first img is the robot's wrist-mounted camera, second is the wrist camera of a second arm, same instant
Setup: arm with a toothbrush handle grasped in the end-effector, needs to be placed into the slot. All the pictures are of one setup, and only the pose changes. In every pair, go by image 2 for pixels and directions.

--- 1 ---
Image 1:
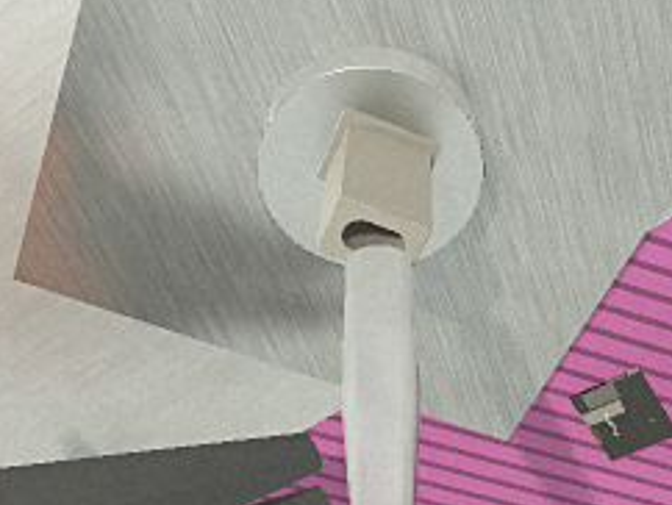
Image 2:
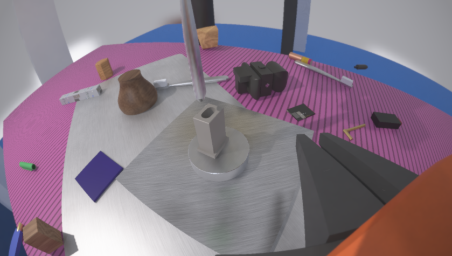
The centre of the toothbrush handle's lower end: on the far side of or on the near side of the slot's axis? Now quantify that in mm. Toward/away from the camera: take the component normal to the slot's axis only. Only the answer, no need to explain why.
Far side, 2.7 mm
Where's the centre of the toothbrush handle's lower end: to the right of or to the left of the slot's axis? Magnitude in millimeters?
Left, 3.7 mm
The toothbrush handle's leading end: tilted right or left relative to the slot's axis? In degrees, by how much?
Right, 1.3 deg
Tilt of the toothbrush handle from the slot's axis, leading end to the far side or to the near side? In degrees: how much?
Near side, 2.7 deg

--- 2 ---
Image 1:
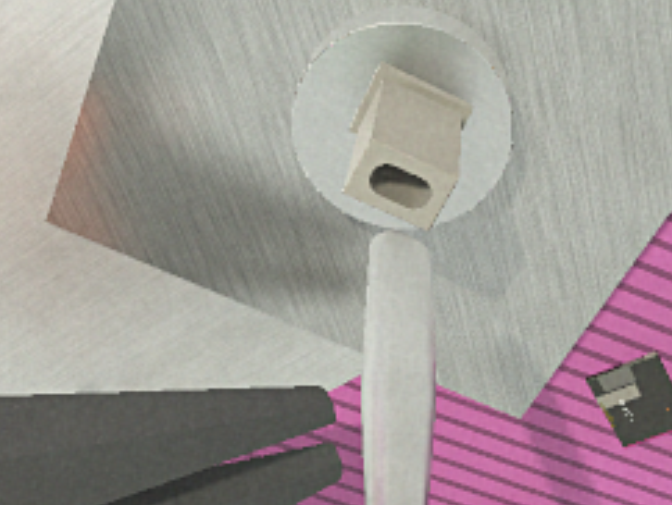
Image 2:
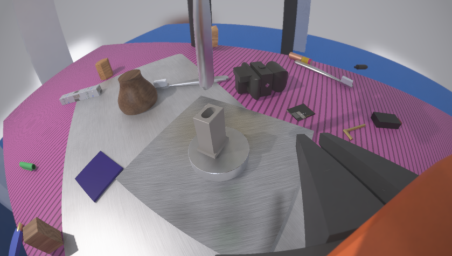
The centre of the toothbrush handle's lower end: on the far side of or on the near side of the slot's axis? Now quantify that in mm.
Far side, 1.3 mm
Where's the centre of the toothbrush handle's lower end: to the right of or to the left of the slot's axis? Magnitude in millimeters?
Right, 1.6 mm
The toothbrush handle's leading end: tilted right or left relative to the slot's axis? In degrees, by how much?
Left, 2.3 deg
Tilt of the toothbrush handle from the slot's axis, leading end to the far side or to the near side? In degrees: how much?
Near side, 2.7 deg
